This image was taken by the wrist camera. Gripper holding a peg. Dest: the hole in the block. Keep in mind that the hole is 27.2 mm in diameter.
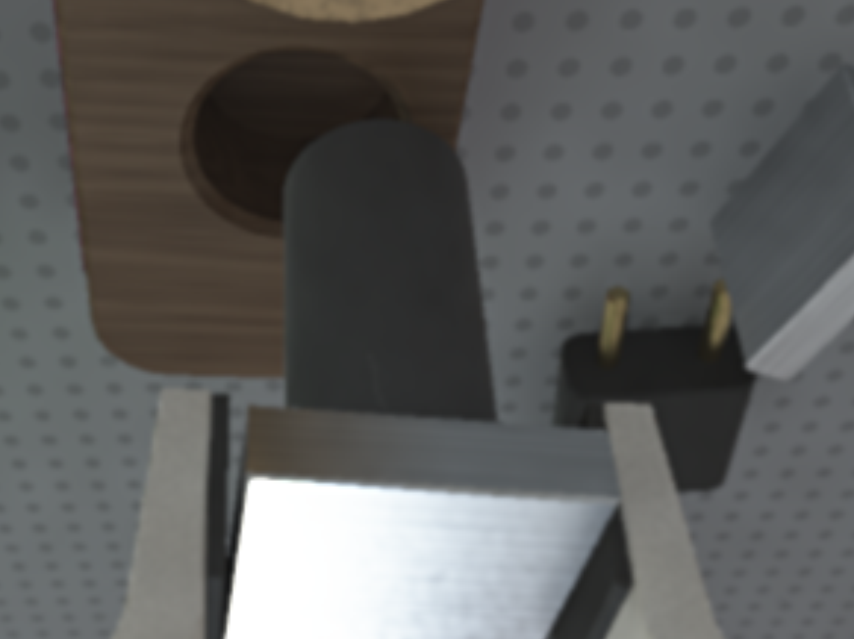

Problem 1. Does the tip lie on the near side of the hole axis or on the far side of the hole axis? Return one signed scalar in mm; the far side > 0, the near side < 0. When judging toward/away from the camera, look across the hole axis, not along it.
3.1
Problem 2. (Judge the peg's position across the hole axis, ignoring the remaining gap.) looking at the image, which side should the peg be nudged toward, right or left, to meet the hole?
left
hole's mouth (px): x=297, y=150
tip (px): x=375, y=197
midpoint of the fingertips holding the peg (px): x=395, y=467
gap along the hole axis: 6.1 mm
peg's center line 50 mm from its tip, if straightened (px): x=393, y=515
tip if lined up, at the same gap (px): x=298, y=182
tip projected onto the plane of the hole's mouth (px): x=373, y=166
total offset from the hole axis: 10.2 mm
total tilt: 1°
